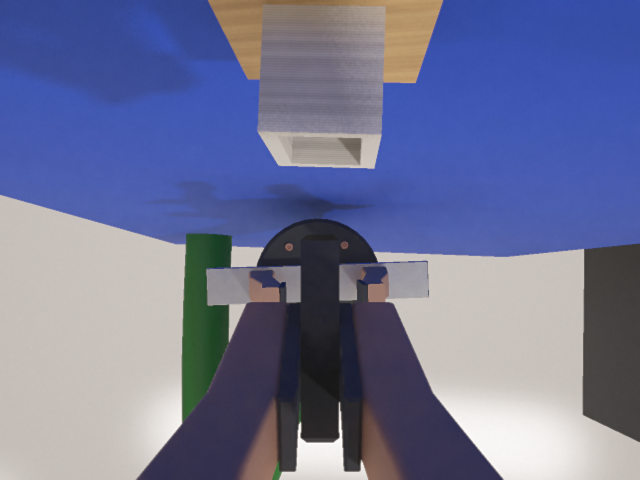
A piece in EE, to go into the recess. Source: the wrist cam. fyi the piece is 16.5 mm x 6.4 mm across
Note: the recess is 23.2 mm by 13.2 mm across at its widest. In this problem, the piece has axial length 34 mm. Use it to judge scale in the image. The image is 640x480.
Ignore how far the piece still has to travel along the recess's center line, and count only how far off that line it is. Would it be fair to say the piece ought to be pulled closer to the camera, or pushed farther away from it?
pulled
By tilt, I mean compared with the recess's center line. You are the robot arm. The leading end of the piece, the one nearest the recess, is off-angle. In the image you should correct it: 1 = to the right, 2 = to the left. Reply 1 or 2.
1
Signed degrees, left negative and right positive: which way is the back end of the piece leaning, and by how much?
+2°
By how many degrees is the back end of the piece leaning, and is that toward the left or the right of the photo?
2°, toward the right.
